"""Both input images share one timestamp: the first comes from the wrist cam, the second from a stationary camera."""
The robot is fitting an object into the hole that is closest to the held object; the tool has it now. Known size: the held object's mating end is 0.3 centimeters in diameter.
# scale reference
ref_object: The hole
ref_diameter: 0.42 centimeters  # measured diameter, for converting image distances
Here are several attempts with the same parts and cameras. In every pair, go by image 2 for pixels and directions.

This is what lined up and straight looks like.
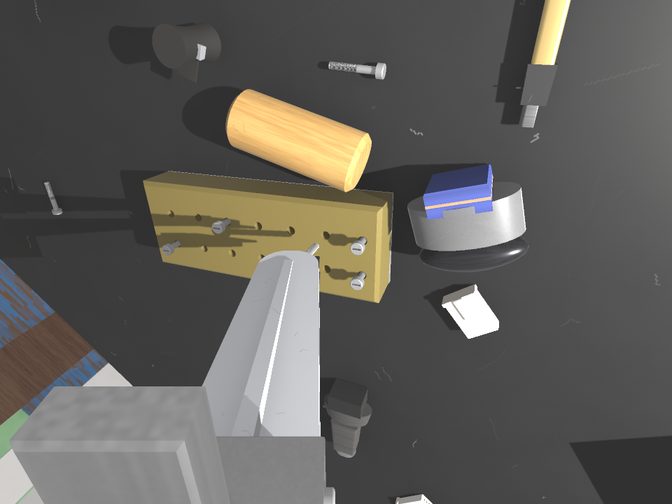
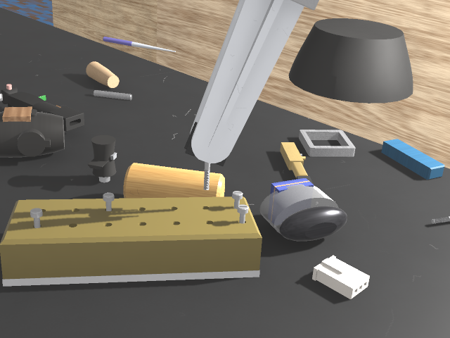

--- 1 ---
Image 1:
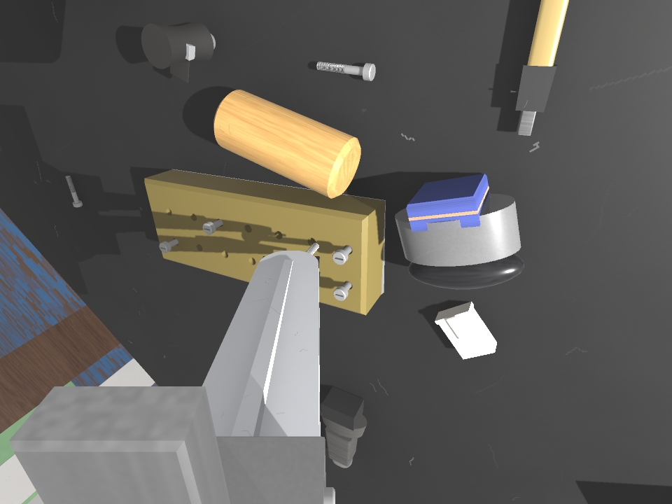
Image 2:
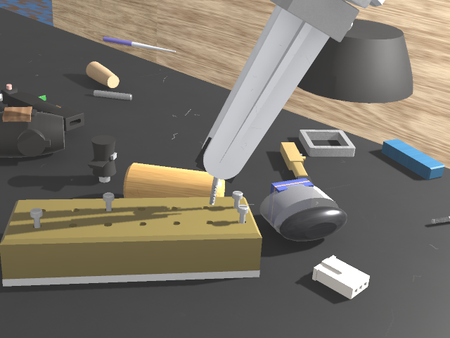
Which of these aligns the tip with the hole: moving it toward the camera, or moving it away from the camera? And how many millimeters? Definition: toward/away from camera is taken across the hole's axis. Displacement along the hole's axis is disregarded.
toward, 0.4 mm
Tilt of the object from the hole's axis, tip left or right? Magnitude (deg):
left, 6.5°
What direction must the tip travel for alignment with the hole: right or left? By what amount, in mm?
left, 3.3 mm
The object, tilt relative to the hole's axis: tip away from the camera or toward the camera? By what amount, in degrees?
toward, 1.1°
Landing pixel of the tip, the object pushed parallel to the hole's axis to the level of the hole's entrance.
(211, 207)

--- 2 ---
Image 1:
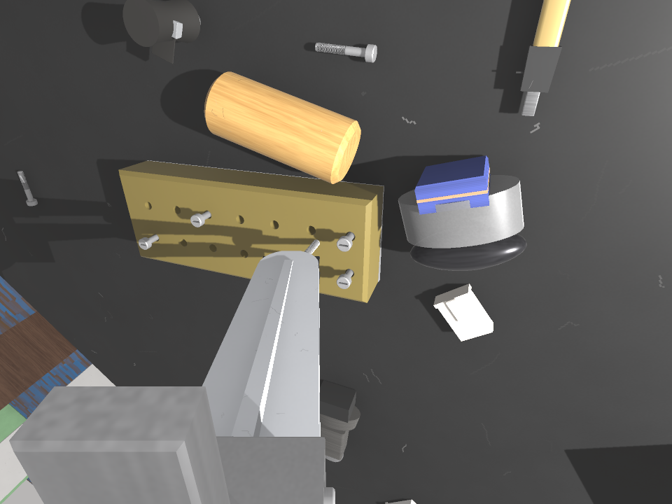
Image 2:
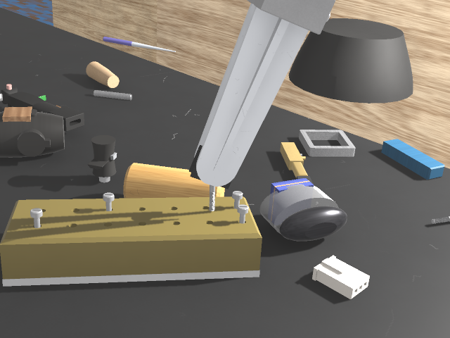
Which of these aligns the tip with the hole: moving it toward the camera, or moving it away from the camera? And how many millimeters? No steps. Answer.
away, 4.2 mm
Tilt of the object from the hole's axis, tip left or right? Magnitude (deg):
right, 1.4°
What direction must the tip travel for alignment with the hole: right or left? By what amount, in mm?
left, 3.5 mm
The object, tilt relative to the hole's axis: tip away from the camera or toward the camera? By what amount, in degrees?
away, 5.2°
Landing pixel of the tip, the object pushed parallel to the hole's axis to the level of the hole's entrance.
(211, 211)
